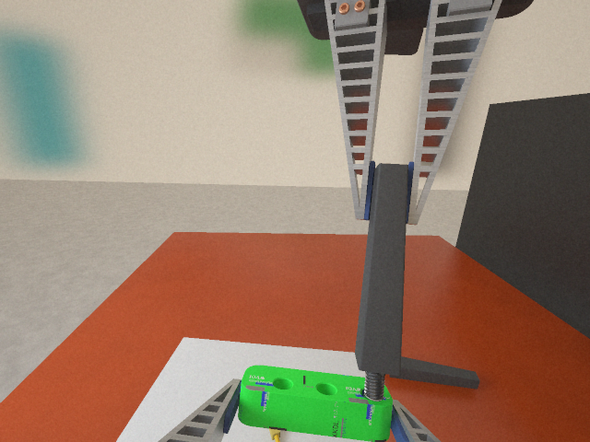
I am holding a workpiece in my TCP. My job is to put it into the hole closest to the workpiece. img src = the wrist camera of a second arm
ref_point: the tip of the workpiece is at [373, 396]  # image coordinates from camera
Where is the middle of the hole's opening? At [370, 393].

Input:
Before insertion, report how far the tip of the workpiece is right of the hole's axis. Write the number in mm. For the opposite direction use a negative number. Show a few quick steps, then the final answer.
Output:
Leading end at [373, 396], hole at [370, 393]
Gap along the axis ≈ 1.3 mm
Pushed straight in, it lands at [373, 398]
Its miss has a component of 3.2 px right
Scale that way ≈ 2.05 px/mm
Offset = 3.2 / 2.05 = 1.6 mm
Answer: 1.6

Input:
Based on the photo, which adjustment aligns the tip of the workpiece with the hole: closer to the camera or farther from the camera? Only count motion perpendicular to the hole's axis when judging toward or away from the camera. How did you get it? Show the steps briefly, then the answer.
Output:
Leading end at [373, 396], hole at [370, 393]
Gap along the axis ≈ 1.3 mm
Pushed straight in, it lands at [373, 398]
Its miss has a component of 3.7 px closer to the camera
Scale that way ≈ 1.05 px/mm
Offset = 3.7 / 1.05 = 3.5 mm
Answer: Farther

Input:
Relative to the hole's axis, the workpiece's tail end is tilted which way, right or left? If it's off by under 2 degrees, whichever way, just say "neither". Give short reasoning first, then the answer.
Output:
Leading end at [373, 396]
50 mm back along its center line: [380, 299]
If it were straight, that would be at [382, 299]
The difference has a component of 1.9 px left
At about 2.03 px/mm, that's 1.9 / 2.03 = 0.9 mm
Its tail end leans asin(0.9 / 50) = 1° that way, so its leading end points right
Answer: neither
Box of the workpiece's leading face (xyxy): [364, 390, 383, 401]
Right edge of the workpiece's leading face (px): [383, 398]
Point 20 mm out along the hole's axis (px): [374, 356]
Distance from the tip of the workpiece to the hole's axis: 3.9 mm
